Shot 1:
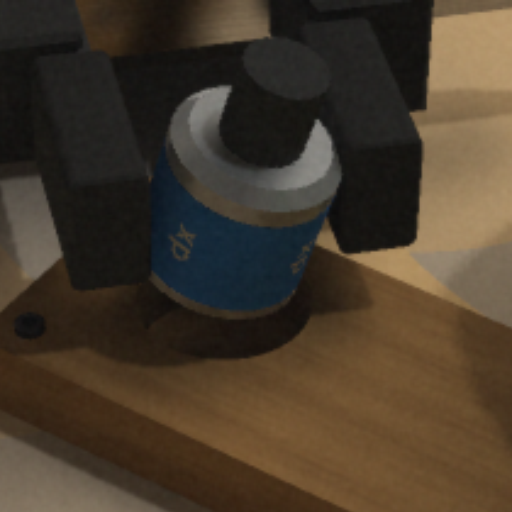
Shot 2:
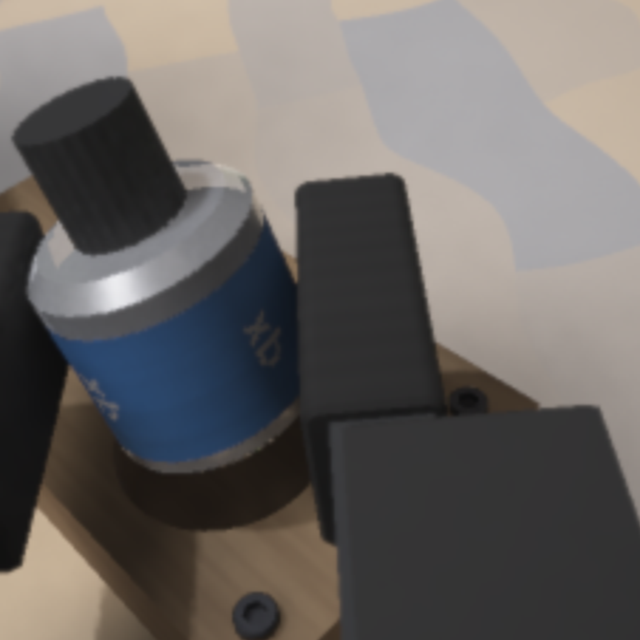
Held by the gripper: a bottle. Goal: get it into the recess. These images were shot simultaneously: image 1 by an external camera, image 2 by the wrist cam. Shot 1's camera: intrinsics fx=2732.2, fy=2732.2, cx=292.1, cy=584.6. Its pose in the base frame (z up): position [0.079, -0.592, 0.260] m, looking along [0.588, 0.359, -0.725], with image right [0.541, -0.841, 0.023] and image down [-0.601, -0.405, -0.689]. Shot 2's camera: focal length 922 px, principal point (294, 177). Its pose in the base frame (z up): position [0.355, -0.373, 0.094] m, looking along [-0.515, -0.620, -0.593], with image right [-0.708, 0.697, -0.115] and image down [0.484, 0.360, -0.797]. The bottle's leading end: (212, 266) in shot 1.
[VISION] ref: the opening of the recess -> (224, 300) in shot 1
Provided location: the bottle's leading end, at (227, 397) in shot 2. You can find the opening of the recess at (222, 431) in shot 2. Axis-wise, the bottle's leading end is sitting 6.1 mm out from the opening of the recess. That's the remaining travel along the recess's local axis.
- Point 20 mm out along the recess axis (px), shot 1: (224, 186)
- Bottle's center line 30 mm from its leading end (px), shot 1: (273, 103)
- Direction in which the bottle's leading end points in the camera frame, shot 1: [-0.28, 0.61, 0.74]
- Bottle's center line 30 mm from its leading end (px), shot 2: (103, 166)
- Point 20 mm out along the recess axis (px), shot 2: (190, 302)
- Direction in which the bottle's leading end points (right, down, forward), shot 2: [0.35, 0.82, 0.46]
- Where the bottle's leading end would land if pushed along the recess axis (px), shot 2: (236, 433)
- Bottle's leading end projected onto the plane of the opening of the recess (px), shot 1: (212, 300)

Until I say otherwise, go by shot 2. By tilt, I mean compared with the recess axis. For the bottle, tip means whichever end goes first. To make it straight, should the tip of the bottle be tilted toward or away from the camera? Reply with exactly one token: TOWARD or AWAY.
AWAY

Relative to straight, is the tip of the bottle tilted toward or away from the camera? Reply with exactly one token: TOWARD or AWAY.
TOWARD

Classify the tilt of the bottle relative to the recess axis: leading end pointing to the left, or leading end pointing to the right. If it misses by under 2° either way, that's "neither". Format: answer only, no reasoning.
Right

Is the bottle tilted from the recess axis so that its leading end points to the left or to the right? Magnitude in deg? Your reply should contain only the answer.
Right, 12°

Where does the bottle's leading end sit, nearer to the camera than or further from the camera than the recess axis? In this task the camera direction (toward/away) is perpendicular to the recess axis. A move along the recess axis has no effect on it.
Nearer
